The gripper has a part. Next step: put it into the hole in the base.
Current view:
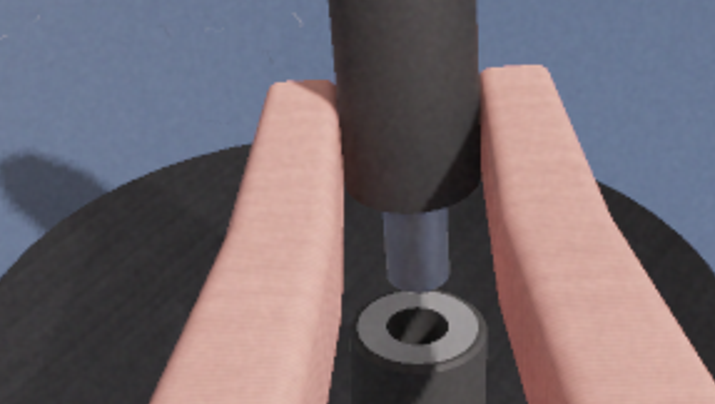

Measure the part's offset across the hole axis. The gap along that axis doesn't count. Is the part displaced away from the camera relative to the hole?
No

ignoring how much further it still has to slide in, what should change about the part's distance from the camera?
make it farther

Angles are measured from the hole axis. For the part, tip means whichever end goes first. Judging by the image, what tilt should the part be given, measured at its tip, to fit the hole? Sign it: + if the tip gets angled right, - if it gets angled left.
-2°

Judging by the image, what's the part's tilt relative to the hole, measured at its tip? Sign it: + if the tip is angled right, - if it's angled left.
2°

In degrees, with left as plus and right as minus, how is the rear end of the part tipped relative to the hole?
+2°
